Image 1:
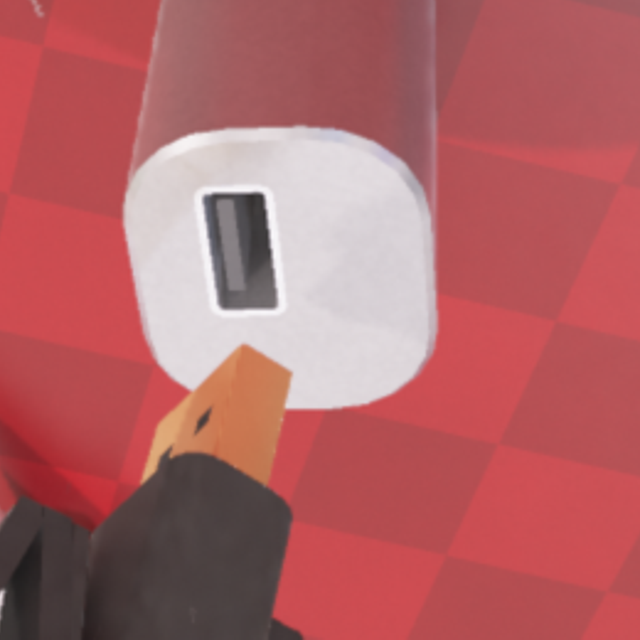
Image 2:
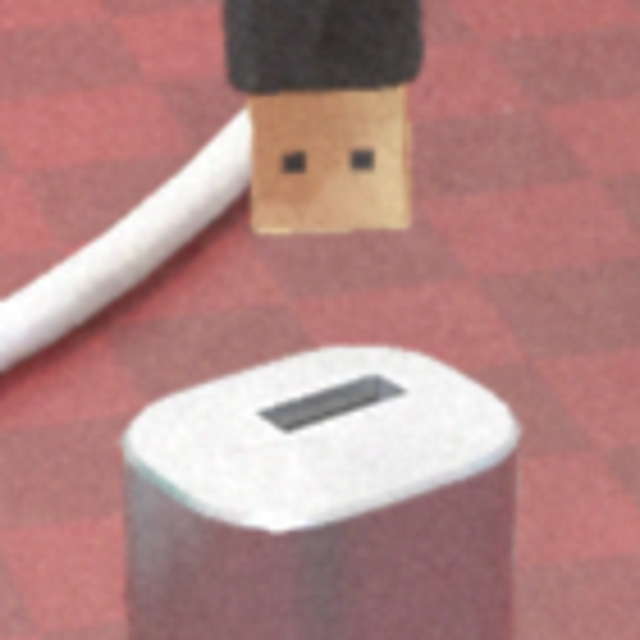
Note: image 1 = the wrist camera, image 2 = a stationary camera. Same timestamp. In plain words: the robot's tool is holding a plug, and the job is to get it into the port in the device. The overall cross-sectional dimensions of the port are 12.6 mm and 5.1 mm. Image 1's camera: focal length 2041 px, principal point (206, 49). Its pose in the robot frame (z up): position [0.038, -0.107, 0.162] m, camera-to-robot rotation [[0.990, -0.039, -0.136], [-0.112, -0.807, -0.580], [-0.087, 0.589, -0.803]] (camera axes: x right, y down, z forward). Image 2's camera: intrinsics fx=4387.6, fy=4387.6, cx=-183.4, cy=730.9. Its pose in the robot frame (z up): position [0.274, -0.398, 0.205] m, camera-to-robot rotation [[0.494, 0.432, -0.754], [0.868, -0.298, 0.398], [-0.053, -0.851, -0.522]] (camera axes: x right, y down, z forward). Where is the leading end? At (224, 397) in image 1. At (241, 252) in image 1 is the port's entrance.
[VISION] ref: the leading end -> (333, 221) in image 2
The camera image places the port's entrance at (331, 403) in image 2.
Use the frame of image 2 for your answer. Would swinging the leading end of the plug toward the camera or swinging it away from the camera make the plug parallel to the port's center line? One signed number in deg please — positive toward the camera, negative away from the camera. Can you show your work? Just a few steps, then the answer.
If it were straight, the plug would be seen about 65° from end-on
It's seen about 70° from end-on
Its tail end leans 70 - 65 = 5° away from the camera, so its leading end points toward the camera
So: -5

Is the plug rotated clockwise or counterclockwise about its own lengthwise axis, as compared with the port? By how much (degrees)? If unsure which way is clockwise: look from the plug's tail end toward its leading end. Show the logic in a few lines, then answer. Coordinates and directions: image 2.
Across its leading end, its midline runs from (256, 224) to (410, 218)
Matched to the port, that would run from (270, 240) to (395, 203)
So it's rolled about 39° clockwise
So: clockwise, 39°

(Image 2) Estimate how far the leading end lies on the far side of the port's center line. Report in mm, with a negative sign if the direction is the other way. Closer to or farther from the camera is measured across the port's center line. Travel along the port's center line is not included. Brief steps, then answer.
Image 2: leading end at (333, 221), port at (331, 403)
Image 1: leading end at (224, 397), port at (241, 252)
Let g be the gap along the axis, d the offset away from image 2's camera, and s the offset to the right in image 2
s ≈ 0.0 mm
In image 2 it looks 14.2 mm out along the axis: 0.89 g + 0.46 d = 14.2
In image 1 it looks 0.0 mm across the axis (right is positive): -0.91 d + 0.42 s = 0.0
Solving: g = 16.0 mm, d = 0.0 mm
So: 0.0
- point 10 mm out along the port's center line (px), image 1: (231, 340)
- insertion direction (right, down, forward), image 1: [0.09, -0.59, 0.80]
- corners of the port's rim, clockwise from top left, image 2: (248, 412), (377, 370), (414, 394), (285, 436)
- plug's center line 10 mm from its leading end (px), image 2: (327, 99)
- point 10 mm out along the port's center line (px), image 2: (332, 290)
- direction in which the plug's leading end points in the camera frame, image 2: [0.10, 0.90, 0.43]
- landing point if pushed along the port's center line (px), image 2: (331, 403)
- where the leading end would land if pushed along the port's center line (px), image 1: (241, 252)

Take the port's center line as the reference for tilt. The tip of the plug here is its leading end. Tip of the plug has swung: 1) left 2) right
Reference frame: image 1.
2

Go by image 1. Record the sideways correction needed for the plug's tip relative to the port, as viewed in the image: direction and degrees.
Left, 6°
